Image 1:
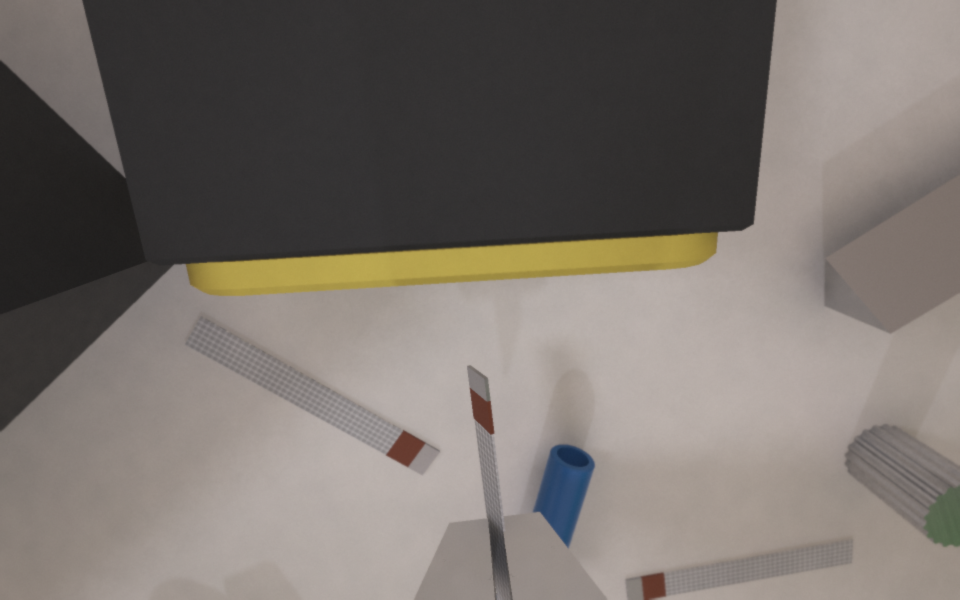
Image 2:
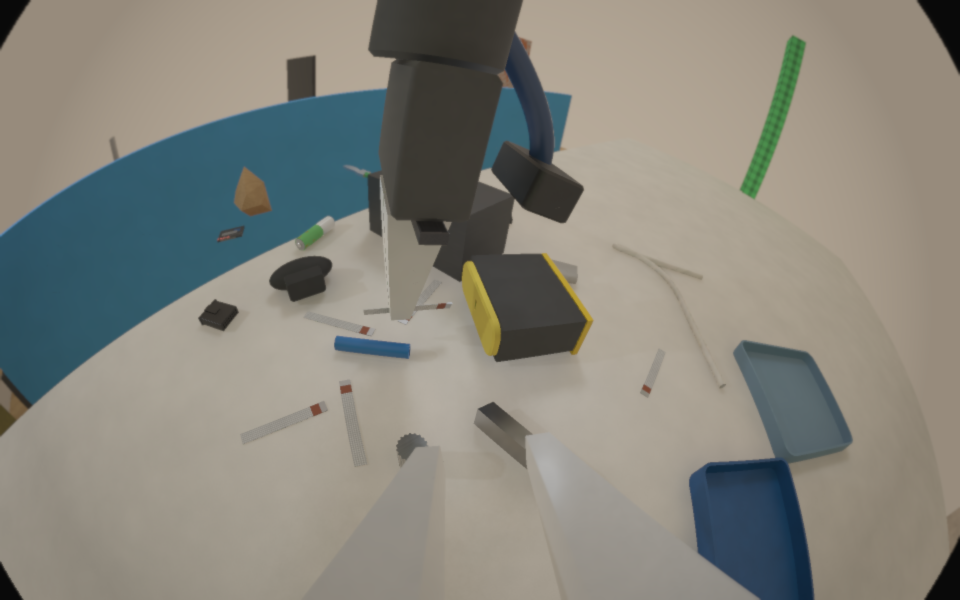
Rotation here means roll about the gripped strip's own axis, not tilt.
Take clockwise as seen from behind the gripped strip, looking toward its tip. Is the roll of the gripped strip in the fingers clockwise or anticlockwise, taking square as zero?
clockwise
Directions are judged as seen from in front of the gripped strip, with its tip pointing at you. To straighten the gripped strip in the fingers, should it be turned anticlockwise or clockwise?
clockwise
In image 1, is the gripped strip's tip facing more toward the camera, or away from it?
toward
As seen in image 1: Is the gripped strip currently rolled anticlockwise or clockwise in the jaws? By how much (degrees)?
21.4 deg anticlockwise
